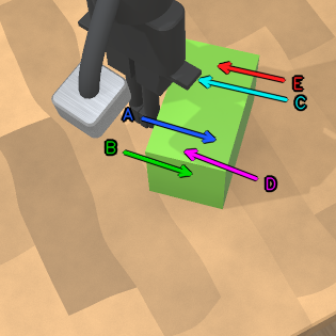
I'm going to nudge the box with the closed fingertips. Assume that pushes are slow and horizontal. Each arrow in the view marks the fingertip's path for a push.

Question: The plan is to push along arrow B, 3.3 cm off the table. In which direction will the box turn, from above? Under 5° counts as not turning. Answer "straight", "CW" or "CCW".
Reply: CCW
